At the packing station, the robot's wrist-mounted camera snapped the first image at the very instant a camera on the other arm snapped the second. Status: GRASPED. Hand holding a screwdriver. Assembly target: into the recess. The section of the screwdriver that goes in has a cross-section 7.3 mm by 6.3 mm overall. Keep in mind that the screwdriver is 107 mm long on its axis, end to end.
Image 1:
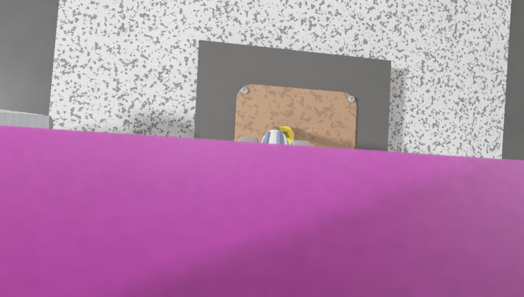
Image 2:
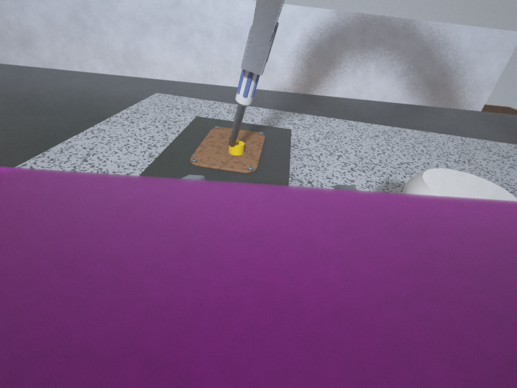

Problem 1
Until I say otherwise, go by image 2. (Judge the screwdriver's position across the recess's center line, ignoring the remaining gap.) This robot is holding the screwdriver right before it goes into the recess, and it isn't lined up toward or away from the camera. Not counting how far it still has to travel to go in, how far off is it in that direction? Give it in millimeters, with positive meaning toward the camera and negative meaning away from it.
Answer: +6 mm

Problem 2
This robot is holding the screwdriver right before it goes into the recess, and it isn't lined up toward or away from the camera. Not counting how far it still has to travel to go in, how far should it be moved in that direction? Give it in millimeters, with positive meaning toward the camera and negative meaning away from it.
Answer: -6 mm

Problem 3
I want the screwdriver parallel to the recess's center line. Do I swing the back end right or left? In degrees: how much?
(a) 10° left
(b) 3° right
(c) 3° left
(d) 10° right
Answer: a

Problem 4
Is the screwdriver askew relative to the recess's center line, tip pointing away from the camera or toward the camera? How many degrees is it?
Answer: 14° away

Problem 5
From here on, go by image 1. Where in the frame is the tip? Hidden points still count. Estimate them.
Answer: (275, 130)

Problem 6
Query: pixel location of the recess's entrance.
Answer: (284, 136)

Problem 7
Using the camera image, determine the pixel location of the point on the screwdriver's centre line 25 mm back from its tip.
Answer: (275, 135)

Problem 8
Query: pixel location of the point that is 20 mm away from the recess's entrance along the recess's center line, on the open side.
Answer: (291, 134)

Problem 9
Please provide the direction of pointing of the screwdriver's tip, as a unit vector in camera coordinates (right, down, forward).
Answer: [0.05, -0.19, 0.98]

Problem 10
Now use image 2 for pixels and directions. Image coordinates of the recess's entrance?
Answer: (236, 143)

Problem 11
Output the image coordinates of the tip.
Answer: (231, 144)

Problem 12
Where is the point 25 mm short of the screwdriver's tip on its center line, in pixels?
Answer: (237, 123)

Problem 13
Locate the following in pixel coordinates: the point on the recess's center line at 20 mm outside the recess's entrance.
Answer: (237, 123)

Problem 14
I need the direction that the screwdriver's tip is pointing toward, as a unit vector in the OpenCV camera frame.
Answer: [-0.27, 0.66, 0.70]

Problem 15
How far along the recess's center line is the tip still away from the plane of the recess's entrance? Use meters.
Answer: 0.001 m

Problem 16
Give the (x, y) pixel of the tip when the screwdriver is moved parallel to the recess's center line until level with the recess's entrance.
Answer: (231, 145)

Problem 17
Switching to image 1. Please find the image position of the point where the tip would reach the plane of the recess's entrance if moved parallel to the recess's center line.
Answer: (275, 130)

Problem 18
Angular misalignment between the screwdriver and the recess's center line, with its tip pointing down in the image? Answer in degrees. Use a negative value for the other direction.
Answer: -11

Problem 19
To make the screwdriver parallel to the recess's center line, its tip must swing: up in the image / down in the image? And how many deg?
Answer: 11° down

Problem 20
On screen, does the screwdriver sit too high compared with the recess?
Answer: Yes
